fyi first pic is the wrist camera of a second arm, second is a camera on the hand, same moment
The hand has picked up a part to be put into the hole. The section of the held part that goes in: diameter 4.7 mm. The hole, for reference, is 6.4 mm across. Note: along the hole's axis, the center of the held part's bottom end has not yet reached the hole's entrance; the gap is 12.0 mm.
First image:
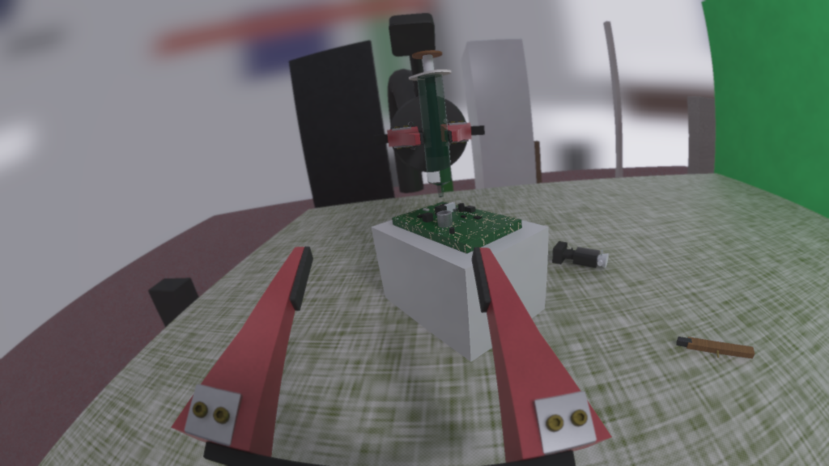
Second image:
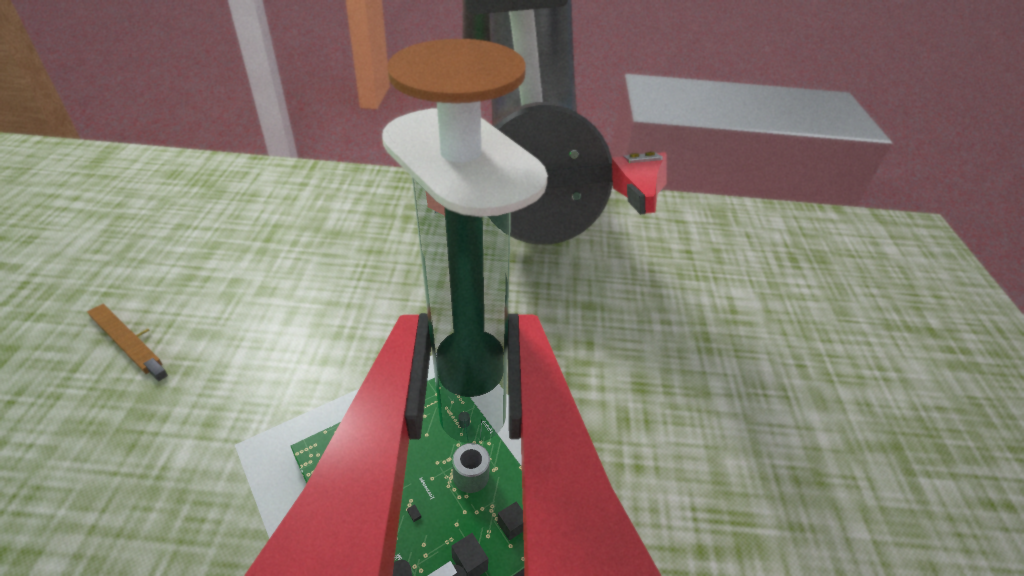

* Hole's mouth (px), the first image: x=444, y=212
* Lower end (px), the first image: x=441, y=196
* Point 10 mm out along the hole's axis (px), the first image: x=442, y=199
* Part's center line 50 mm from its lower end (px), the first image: x=434, y=127
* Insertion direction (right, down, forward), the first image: [0.14, 0.93, 0.34]
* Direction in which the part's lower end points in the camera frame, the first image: [0.10, 0.94, 0.34]
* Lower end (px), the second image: x=473, y=438
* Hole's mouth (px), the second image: x=471, y=458
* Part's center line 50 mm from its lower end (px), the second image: x=468, y=310
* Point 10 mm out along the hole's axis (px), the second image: x=471, y=439
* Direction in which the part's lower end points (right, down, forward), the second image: [-0.02, 0.73, 0.68]
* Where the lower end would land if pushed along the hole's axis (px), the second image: x=473, y=461
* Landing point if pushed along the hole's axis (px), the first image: x=442, y=212
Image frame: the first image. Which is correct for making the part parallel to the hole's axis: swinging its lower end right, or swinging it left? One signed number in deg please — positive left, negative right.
-2
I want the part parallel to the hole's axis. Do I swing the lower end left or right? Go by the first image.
Right
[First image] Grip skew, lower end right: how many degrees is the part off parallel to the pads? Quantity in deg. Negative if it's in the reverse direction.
0
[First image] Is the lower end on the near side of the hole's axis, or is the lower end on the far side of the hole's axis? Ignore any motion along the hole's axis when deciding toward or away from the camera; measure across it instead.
Far side
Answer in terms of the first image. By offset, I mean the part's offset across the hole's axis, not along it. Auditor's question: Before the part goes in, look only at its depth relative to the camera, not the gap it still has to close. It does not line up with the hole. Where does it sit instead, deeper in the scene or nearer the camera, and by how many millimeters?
Deeper in the scene, 1 mm
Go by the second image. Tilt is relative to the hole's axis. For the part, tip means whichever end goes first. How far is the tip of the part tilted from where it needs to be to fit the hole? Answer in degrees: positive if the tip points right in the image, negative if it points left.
+2°
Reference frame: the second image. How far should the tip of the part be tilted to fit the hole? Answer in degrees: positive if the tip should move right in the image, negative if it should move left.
-2°
